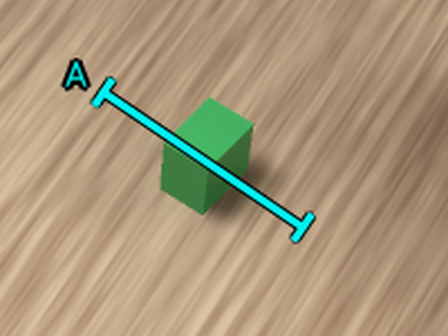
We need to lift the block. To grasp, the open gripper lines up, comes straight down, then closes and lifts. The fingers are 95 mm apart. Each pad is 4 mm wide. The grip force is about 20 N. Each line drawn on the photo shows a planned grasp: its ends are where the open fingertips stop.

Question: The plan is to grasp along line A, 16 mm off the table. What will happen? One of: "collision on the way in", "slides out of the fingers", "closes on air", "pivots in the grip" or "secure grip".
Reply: secure grip
